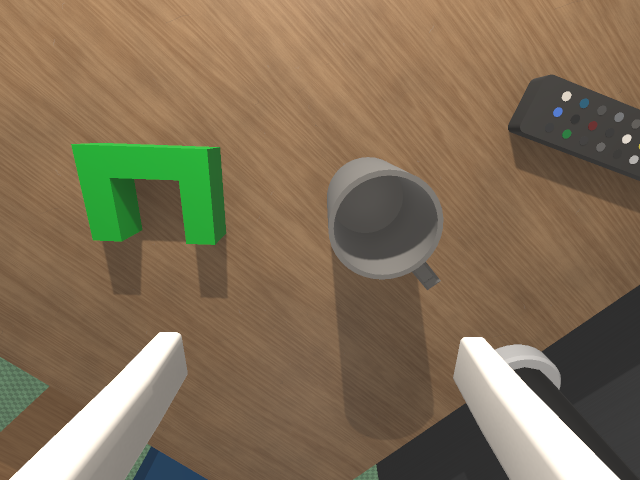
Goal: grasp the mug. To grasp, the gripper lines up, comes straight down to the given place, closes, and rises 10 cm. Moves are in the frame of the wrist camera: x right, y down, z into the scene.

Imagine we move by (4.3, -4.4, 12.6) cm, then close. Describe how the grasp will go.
It's held firmly, and lifts cleanly.
